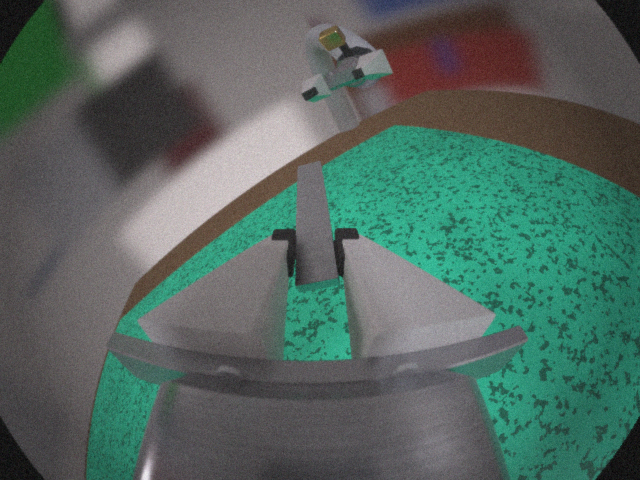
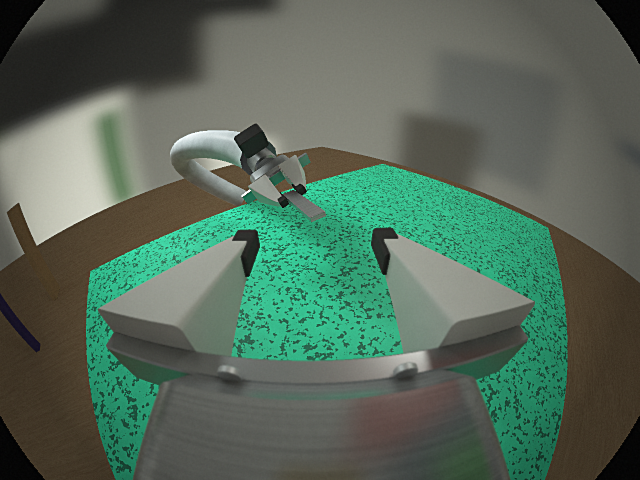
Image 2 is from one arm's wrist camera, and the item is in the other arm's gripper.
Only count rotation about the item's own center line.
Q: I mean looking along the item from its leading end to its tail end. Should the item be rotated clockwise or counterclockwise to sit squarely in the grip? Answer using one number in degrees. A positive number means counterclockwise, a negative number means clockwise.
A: 14.3

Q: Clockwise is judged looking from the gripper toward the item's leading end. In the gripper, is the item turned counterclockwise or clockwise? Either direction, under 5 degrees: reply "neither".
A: Counterclockwise
